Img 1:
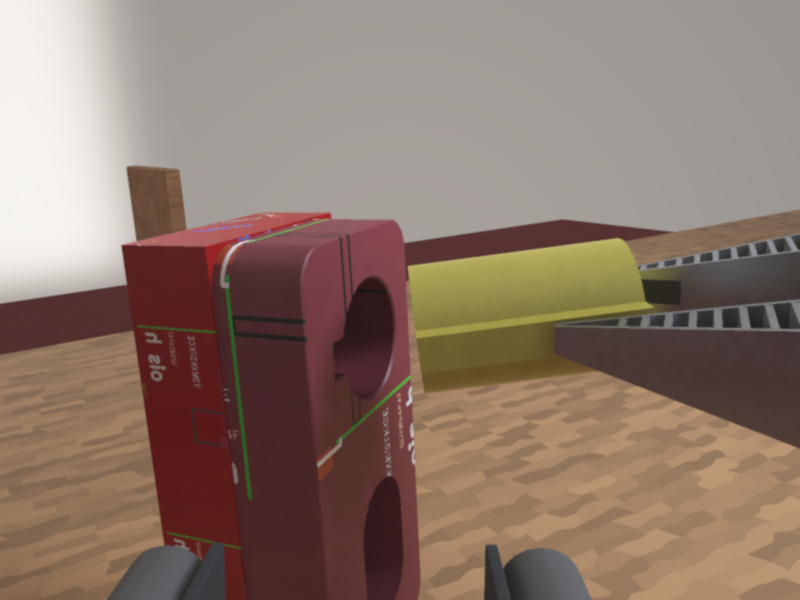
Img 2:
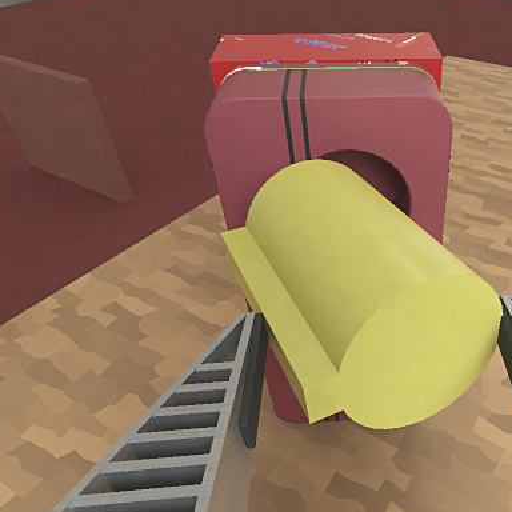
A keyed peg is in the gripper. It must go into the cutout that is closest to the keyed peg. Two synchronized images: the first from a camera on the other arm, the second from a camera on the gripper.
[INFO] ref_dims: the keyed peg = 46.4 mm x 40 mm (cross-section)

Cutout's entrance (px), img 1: (371, 338)
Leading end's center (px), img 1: (416, 329)
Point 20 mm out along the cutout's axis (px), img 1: (426, 342)
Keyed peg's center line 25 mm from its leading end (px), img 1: (496, 319)
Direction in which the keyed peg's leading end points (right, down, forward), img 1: [-0.99, 0.13, 0.03]
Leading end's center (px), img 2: (312, 225)
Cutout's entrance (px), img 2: (350, 208)
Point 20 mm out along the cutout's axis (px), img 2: (352, 242)
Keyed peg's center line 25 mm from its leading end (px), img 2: (347, 265)
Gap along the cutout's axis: 21.2 mm
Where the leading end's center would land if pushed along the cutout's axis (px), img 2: (314, 189)
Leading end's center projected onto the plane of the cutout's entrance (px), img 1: (355, 325)

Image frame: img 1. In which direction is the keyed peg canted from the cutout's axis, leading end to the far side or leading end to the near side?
Near side

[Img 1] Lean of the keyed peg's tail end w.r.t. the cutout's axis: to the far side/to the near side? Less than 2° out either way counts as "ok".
Far side

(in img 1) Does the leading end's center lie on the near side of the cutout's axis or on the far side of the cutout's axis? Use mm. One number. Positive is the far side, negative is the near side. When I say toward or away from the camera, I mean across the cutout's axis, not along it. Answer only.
-13.4

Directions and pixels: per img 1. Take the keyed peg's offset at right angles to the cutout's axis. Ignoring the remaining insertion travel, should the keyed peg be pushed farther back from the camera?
Yes.

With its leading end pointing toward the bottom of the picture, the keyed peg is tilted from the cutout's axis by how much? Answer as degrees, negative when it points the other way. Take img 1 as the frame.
11.4

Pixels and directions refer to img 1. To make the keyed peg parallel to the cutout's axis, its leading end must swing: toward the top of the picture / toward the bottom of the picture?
Up

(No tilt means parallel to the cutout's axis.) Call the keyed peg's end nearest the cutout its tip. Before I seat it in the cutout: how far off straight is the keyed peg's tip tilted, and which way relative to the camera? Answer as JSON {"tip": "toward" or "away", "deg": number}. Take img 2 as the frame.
{"tip": "away", "deg": 6.5}
